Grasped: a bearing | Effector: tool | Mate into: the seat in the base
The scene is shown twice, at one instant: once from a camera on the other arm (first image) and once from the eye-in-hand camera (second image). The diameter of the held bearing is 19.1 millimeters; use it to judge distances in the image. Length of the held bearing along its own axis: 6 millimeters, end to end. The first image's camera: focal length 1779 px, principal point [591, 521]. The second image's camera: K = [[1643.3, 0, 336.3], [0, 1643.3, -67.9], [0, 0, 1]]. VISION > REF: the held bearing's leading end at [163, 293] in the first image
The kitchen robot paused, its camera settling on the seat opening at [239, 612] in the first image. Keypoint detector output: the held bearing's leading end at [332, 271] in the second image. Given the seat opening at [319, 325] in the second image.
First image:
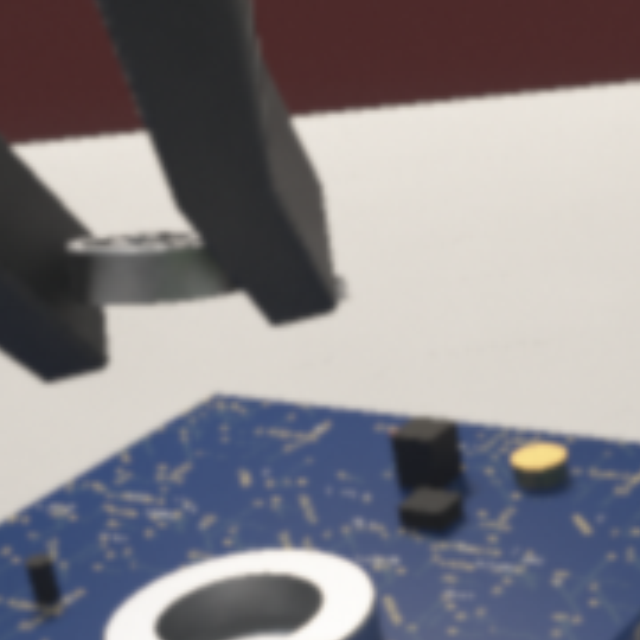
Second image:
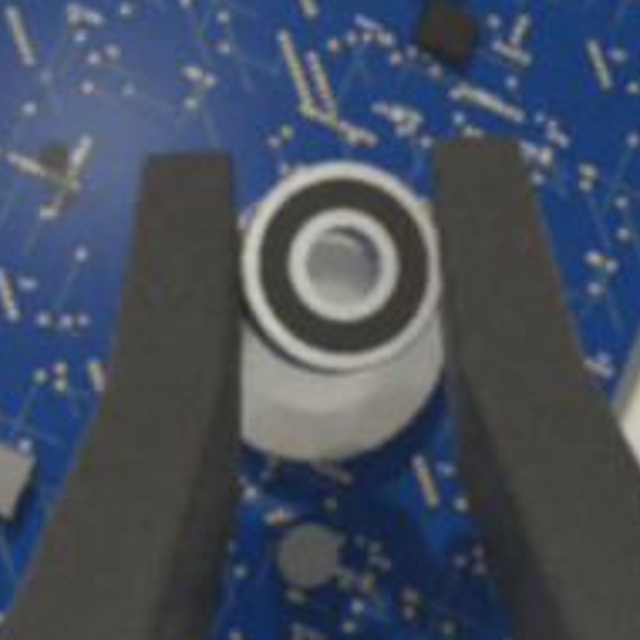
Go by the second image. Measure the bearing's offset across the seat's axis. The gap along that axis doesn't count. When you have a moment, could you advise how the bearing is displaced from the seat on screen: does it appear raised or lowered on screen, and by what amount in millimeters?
Raised, 9.2 mm

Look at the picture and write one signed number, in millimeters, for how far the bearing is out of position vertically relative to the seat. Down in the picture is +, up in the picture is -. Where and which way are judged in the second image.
-9.2 mm
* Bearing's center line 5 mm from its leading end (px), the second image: [342, 265]
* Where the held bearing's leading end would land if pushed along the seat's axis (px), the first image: [225, 576]
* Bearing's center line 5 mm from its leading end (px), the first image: [158, 247]
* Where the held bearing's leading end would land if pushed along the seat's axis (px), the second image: [286, 246]
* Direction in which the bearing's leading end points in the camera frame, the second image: [-0.19, 0.31, 0.93]
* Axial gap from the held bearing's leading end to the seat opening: 35.3 mm

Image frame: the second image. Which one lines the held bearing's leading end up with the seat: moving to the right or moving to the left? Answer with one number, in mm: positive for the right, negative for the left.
4.0

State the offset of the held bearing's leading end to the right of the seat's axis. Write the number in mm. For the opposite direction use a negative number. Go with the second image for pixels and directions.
-4.0
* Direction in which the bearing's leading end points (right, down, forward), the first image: [0.05, 0.96, 0.26]
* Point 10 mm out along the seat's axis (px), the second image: [332, 336]

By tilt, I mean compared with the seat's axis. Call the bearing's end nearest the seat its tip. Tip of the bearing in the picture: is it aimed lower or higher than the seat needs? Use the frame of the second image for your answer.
lower

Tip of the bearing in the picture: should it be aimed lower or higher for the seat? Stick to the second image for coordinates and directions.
higher

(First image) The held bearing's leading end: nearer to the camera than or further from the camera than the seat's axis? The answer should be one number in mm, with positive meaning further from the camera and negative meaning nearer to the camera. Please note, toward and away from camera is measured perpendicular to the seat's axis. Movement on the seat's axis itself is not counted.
9.9
